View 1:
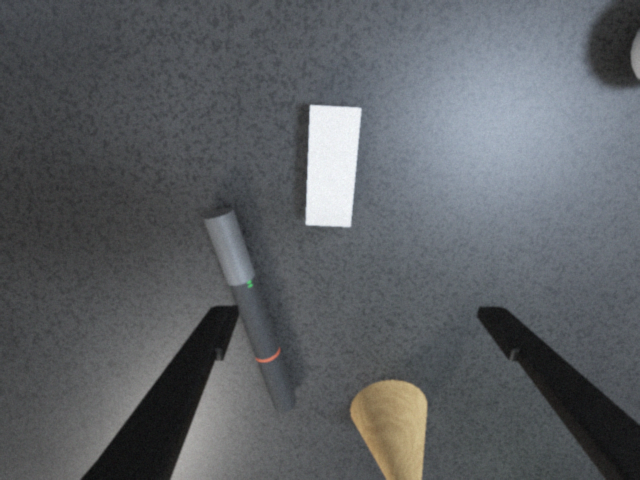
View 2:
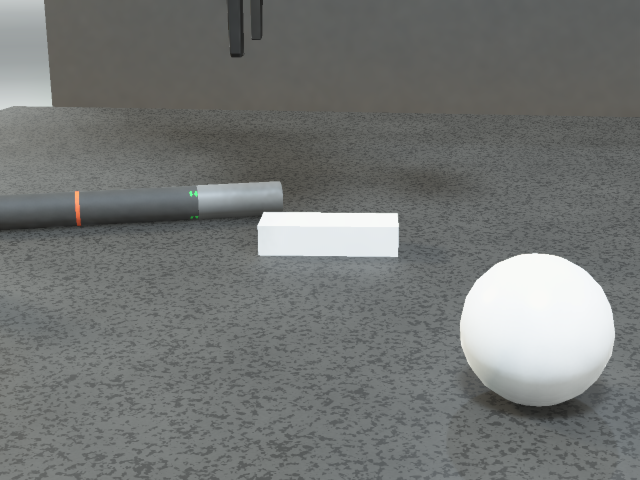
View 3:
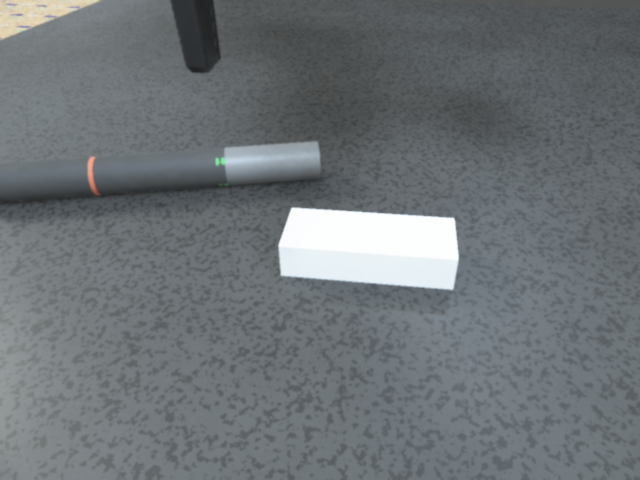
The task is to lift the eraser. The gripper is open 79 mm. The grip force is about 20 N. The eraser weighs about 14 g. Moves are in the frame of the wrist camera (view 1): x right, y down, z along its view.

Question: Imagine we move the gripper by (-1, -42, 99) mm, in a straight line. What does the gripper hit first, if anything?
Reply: The table

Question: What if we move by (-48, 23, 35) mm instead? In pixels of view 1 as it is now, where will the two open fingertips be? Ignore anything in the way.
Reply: (147, 346) and (329, 347)

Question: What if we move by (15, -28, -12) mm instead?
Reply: (280, 223) and (545, 226)
